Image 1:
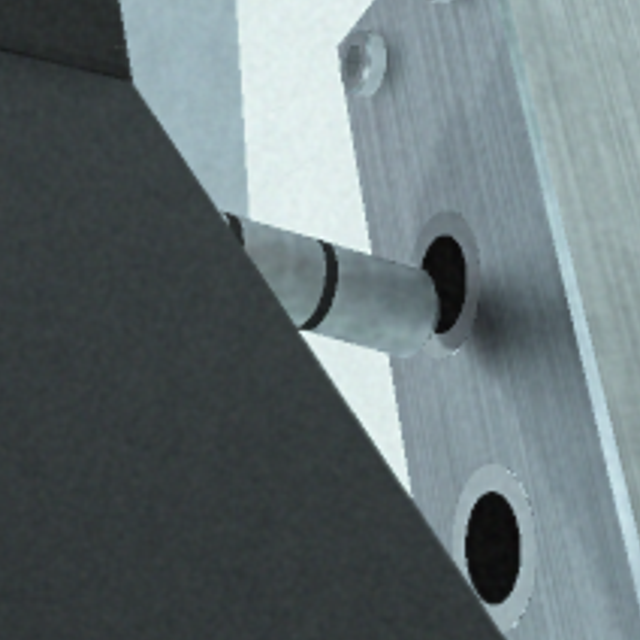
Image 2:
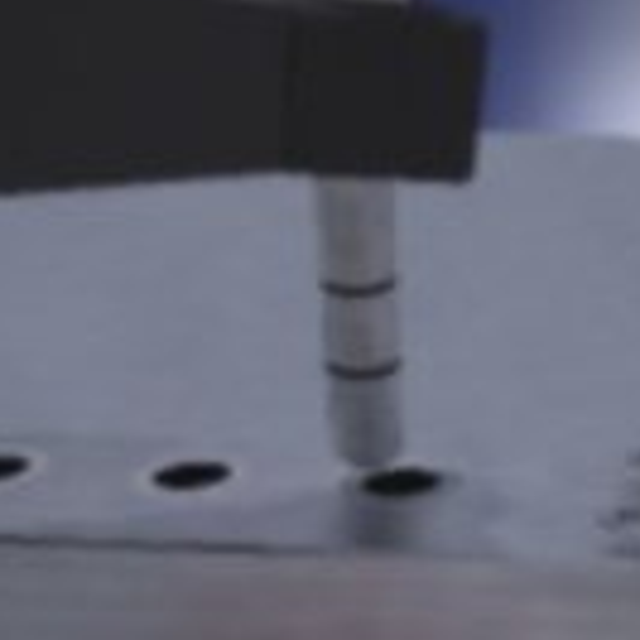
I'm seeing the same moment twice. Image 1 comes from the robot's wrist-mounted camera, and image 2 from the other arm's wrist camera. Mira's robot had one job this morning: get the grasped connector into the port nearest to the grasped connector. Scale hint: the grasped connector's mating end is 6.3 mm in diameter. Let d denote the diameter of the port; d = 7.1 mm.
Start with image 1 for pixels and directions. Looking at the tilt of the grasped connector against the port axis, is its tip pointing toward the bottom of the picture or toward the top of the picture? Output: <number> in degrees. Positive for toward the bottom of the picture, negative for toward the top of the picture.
7

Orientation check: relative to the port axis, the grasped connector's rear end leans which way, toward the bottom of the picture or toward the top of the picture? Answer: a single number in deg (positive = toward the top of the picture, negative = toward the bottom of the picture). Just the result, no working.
7

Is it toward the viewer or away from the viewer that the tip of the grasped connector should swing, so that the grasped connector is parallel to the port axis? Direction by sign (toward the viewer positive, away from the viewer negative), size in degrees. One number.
4

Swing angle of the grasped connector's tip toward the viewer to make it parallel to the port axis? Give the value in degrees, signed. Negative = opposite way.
4

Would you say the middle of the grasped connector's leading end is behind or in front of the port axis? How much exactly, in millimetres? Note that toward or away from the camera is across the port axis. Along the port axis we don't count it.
In front, 1.4 mm

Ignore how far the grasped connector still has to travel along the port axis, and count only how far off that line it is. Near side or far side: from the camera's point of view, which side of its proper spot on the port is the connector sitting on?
Near side

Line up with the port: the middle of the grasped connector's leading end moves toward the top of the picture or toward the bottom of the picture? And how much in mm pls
Up, 2.4 mm

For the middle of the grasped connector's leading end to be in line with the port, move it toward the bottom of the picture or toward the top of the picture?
Up
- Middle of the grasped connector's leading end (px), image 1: x=421, y=315
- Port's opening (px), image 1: x=442, y=283
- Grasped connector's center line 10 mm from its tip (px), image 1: x=301, y=281
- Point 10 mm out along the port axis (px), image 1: x=317, y=266
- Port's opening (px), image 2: x=400, y=482
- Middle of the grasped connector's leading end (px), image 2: x=367, y=457
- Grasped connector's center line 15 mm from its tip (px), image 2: x=359, y=298
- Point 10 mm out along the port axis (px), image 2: x=392, y=373
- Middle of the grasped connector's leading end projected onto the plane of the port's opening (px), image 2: x=369, y=481
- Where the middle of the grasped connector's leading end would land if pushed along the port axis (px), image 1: x=449, y=319
